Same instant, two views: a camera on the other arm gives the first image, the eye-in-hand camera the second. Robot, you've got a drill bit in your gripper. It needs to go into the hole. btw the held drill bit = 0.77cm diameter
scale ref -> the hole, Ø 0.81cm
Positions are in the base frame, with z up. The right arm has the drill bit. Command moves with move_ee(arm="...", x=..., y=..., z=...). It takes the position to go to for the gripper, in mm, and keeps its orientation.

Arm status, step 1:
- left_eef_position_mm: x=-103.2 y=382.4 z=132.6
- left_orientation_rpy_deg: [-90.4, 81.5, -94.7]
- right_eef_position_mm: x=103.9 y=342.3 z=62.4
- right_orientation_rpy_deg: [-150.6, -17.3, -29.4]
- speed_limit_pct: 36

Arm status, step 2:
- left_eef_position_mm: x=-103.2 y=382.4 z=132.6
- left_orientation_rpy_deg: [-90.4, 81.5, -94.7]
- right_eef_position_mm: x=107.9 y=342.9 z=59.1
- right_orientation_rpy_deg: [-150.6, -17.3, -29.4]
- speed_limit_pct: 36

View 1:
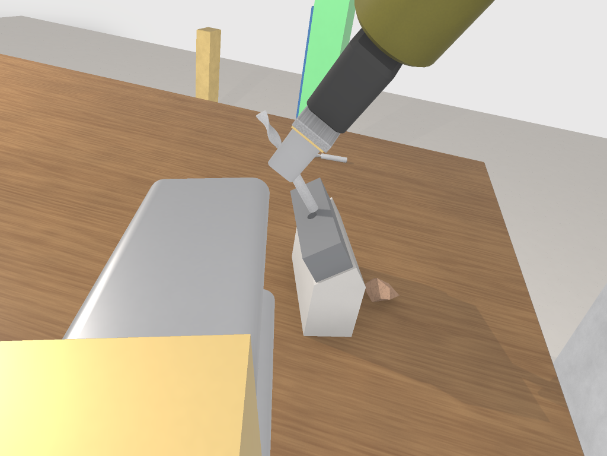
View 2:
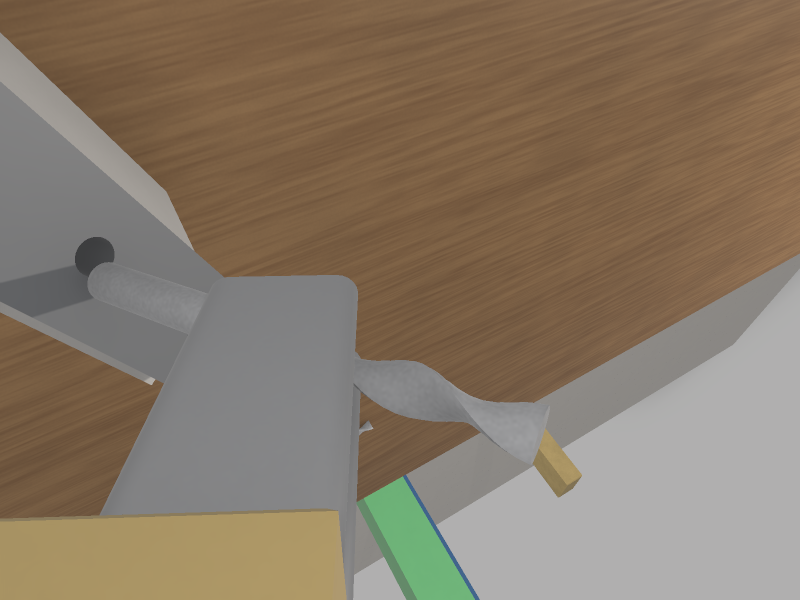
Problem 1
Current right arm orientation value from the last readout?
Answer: [-150.6, -17.3, -29.4]
